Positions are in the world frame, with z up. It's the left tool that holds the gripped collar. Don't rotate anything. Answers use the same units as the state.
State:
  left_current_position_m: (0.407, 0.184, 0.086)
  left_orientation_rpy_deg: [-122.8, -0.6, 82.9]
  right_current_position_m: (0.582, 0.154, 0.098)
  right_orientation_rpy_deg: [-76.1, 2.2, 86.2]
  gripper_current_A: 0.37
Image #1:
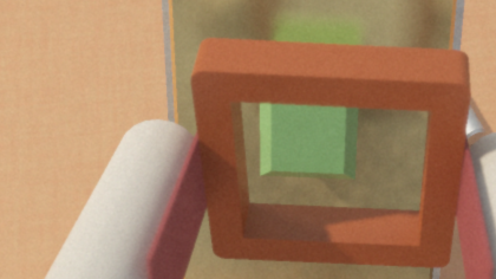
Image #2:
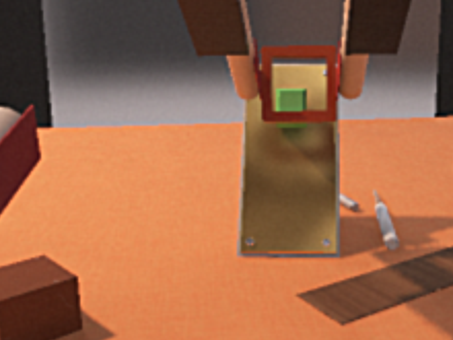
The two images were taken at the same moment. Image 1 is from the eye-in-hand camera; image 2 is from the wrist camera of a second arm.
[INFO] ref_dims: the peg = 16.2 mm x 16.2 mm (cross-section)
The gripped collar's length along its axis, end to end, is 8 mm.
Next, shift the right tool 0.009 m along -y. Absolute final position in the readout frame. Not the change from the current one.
(0.582, 0.145, 0.098)
